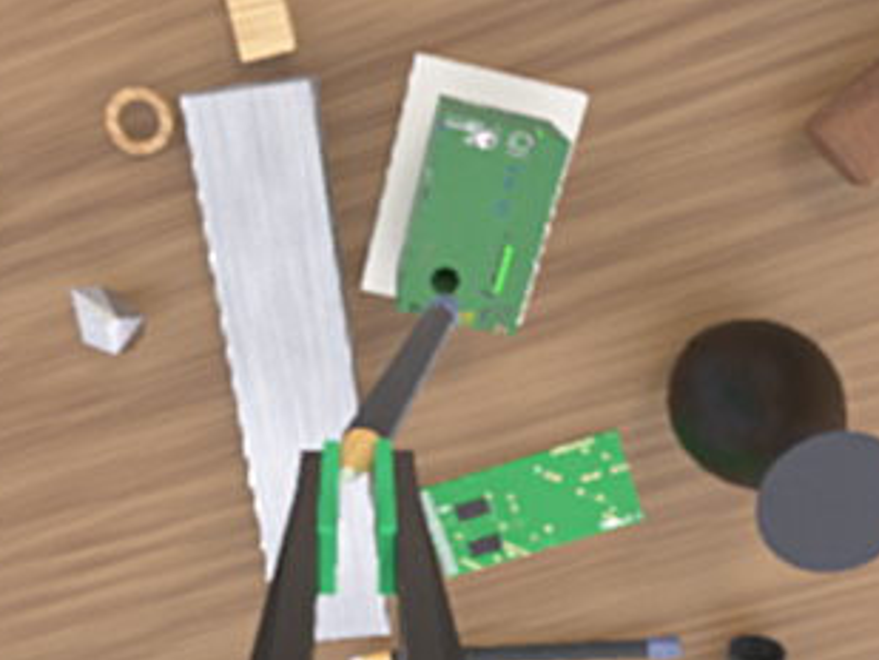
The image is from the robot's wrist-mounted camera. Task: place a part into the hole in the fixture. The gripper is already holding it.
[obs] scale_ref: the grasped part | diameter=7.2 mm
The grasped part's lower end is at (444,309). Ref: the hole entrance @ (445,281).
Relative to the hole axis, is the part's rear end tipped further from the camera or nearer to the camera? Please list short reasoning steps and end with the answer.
Leading end at (444,309)
50 mm back along its center line: (412,364)
If it were straight, that would be at (455,389)
The difference has a component of 29.5 px nearer to the camera
At about 5.13 px/mm, that's 29.5 / 5.13 = 5.8 mm
Its rear end leans asin(5.8 / 50) = 7° that way, so its leading end points further from the camera
Final answer: Nearer
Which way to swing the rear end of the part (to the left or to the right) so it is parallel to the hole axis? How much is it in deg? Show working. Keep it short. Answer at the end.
Leading end at (444,309)
50 mm back along its center line: (412,364)
If it were straight, that would be at (455,389)
The difference has a component of 38.8 px to the left
At about 5.49 px/mm, that's 38.8 / 5.49 = 7.1 mm
Its rear end leans asin(7.1 / 50) = 8° that way, so its leading end points to the right
Final answer: Right, 8°
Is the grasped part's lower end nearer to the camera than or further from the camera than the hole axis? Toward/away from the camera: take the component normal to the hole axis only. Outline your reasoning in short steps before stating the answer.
Leading end at (444,309), hole at (445,281)
Gap along the axis ≈ 29.0 mm
Pushed straight in, it lands at (440,276)
Its miss has a component of 5.8 px nearer to the camera
Scale that way ≈ 3.85 px/mm
Offset = 5.8 / 3.85 = 1.5 mm
Final answer: Nearer
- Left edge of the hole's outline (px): (430,283)
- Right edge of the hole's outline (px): (460,278)
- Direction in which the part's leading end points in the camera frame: [0.19, -0.27, 0.94]
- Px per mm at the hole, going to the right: 4.0
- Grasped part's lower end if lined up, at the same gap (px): (450,315)
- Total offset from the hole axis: 1.8 mm
